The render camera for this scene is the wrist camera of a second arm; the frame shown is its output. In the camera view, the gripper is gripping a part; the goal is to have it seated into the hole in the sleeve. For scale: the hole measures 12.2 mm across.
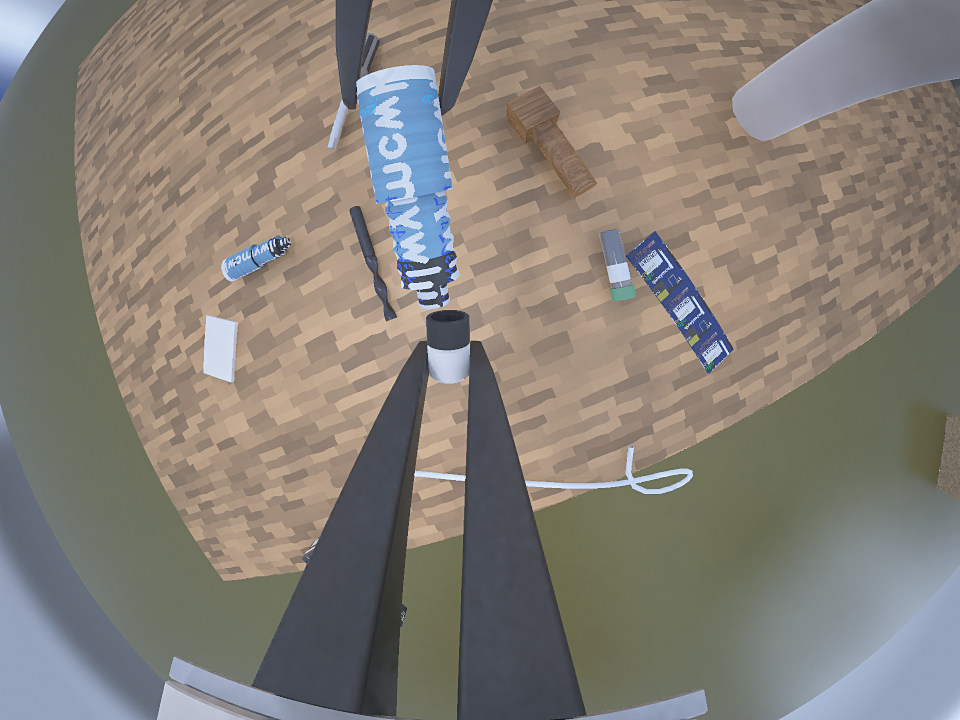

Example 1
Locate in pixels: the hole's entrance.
(447, 316)
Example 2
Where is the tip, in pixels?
(434, 303)
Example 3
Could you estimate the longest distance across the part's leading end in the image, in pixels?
29
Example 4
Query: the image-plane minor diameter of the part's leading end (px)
9
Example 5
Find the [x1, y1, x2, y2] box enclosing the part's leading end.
[420, 298, 449, 309]
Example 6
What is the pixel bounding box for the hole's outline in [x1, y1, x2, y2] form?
[430, 310, 464, 321]
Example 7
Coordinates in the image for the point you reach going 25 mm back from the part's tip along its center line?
(421, 233)
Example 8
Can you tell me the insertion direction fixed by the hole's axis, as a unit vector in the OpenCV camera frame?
[0.00, 0.91, 0.42]
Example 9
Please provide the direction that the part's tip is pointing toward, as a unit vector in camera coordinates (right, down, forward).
[0.14, 0.87, 0.48]
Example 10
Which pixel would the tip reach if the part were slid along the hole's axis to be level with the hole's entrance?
(435, 318)
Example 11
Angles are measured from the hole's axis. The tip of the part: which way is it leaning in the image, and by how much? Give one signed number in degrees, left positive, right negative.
-8.2°
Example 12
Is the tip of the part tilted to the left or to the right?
The tip is tilted to the right.
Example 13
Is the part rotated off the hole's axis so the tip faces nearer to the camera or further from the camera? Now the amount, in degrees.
2.8° further
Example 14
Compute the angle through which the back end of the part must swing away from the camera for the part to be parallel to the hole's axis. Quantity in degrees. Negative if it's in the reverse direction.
2.8
